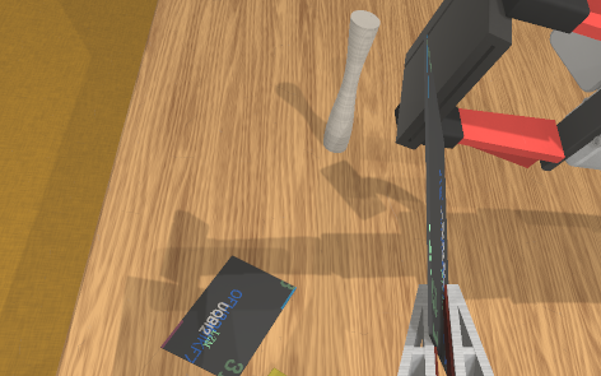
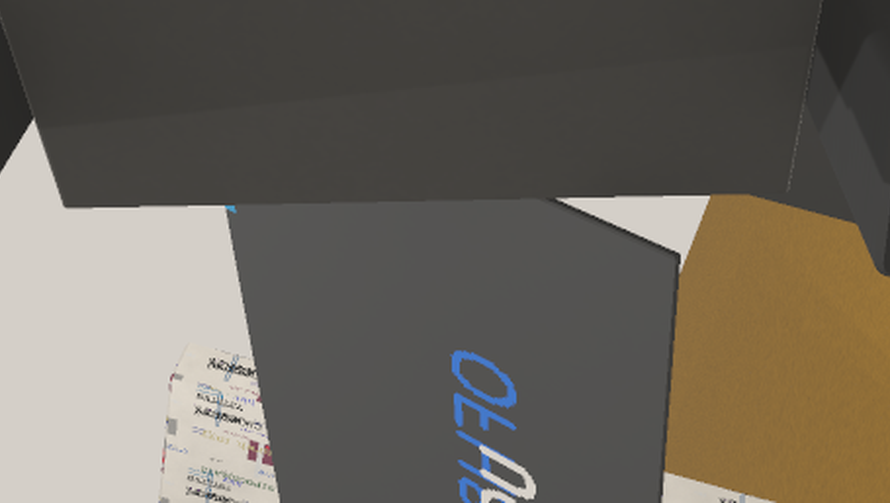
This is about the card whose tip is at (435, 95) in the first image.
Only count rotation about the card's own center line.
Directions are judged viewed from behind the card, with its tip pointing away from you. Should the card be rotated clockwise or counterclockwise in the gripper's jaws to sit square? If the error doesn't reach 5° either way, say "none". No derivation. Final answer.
Clockwise

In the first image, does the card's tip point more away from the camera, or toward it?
Away

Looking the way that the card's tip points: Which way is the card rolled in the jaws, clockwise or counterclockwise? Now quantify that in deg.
8.6° counterclockwise

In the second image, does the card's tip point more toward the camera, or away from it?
Toward
